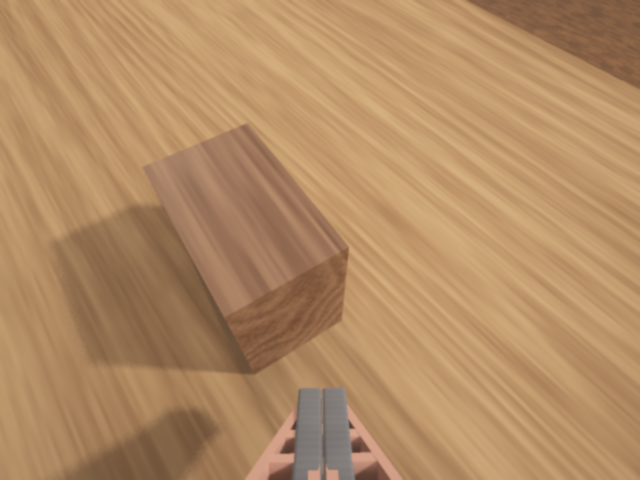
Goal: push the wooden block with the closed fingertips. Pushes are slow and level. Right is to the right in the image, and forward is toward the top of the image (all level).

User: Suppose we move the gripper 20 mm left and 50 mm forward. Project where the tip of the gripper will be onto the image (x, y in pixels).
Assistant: (269, 266)

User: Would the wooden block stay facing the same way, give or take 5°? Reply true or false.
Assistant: true
